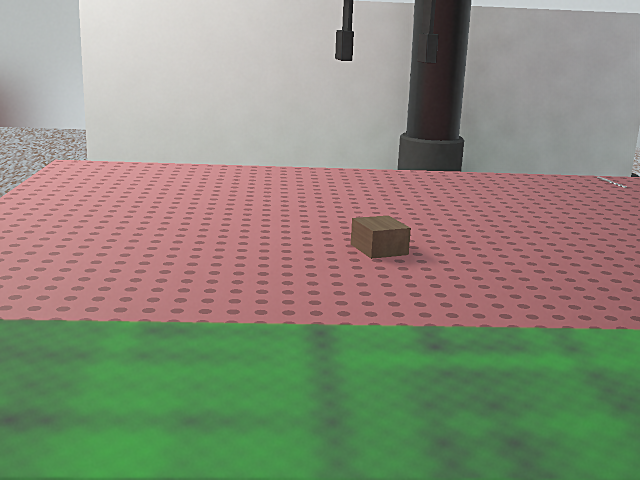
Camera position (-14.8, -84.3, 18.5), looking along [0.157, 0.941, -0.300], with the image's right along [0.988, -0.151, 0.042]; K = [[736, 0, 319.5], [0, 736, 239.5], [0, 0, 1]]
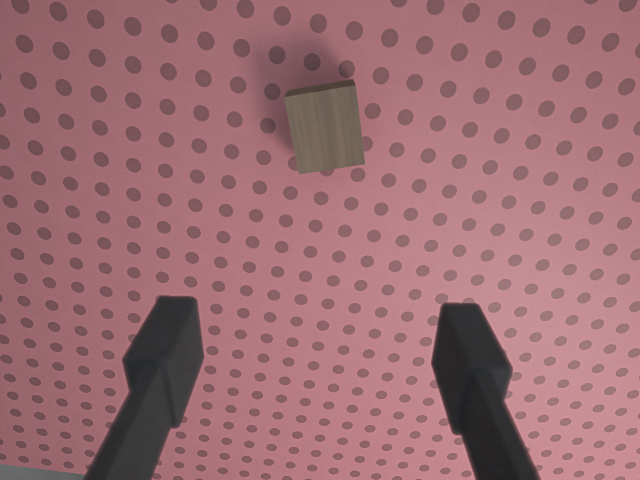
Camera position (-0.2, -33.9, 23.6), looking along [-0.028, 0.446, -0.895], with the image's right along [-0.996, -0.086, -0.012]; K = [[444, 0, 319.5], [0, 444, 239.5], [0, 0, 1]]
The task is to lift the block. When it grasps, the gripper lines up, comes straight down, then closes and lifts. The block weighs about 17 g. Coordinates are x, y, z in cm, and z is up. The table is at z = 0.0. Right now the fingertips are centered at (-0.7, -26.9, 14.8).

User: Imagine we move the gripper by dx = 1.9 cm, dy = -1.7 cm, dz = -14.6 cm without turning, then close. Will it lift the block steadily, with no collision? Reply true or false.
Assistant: false

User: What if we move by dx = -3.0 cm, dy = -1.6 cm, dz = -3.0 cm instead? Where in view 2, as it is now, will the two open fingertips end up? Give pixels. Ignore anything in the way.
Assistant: (327, 229) and (524, 233)

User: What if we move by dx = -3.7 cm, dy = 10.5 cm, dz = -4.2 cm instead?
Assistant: (318, 465) and (450, 469)

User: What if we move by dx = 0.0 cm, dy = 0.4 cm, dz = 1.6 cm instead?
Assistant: (183, 391) and (447, 398)

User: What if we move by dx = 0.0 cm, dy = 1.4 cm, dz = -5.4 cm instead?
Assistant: (238, 267) and (394, 271)

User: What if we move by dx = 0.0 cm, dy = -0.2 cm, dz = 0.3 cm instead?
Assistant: (198, 329) and (439, 335)

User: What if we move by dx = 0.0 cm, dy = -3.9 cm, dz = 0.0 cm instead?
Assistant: (195, 179) and (472, 186)

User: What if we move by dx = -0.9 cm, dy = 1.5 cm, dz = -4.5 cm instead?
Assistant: (259, 286) and (423, 290)
